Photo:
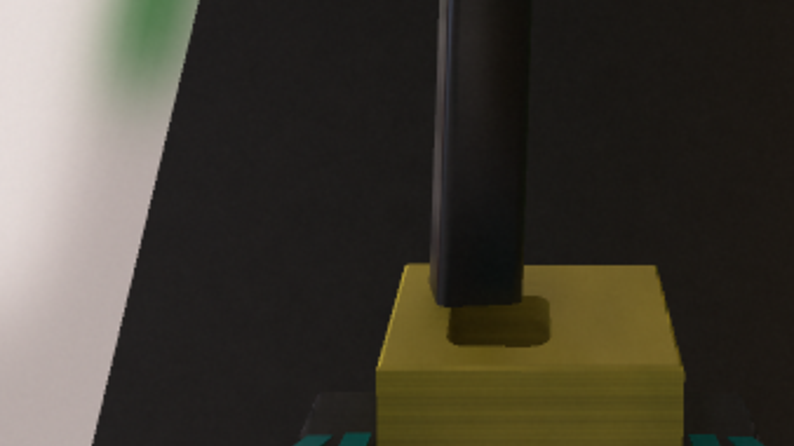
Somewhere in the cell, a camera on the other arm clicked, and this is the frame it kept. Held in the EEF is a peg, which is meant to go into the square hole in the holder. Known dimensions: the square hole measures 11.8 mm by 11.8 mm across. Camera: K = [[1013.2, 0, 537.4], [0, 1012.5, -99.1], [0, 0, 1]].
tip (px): (474, 290)
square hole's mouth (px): (499, 319)
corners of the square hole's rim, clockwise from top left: (453, 294), (549, 295), (551, 346), (444, 346)
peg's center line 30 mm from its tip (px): (483, 42)
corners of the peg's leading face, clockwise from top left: (427, 278), (508, 275), (525, 304), (437, 308)
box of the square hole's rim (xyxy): [444, 294, 551, 346]
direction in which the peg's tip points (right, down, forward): [-0.03, 1.00, -0.04]
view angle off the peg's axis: 71°
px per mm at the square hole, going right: 8.6
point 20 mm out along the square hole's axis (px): (500, 153)
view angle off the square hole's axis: 62°
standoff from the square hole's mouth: 1.0 mm
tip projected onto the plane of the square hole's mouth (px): (474, 299)
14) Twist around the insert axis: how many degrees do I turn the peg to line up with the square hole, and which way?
12°, clockwise
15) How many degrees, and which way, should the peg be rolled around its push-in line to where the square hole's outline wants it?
12° clockwise.
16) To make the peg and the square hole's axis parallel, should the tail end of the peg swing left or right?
left
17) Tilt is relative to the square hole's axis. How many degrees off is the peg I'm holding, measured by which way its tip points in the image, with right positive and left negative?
-2°
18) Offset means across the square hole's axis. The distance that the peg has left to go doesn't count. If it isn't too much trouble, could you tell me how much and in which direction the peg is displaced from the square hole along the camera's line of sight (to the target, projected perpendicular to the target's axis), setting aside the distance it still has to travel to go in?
5.0 mm away from the camera
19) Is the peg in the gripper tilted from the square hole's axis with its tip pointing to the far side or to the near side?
near side
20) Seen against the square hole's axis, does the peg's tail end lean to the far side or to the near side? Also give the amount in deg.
far side, 8°
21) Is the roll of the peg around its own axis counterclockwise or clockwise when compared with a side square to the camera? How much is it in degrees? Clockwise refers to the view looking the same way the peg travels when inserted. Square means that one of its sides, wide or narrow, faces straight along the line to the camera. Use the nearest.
counterclockwise, 10°
